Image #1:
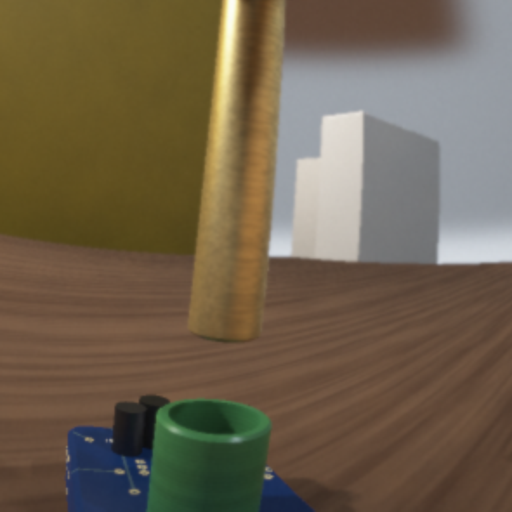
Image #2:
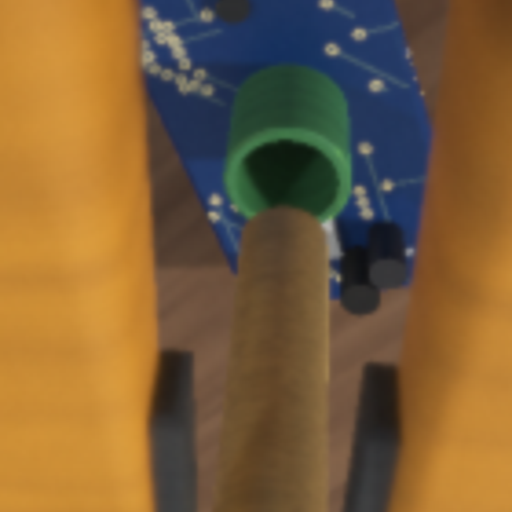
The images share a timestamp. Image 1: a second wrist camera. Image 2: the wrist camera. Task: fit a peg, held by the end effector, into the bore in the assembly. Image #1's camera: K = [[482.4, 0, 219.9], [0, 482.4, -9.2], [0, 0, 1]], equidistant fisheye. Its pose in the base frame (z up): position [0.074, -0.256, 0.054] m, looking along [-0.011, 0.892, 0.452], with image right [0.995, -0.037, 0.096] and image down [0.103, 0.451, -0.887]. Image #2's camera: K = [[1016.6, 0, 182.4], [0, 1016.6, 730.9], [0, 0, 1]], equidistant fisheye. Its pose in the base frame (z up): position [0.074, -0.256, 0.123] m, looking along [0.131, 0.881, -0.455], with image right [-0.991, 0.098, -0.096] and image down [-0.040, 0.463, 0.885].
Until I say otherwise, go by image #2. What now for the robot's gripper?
It's lined up and straight, so push it straight in.
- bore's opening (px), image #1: [214, 416]
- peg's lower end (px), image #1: [224, 335]
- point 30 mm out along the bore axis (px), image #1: [239, 181]
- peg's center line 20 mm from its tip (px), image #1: [240, 171]
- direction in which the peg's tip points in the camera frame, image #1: [-0.10, 0.89, -0.45]
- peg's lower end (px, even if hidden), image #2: [284, 239]
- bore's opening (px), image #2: [287, 182]
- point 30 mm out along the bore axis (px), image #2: [277, 368]
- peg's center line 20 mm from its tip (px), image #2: [277, 375]
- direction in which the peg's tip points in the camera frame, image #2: [0.10, -0.89, 0.45]
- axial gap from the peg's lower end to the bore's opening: 11.1 mm
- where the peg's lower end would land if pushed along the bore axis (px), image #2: [287, 180]
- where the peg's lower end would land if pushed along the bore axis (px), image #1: [214, 417]
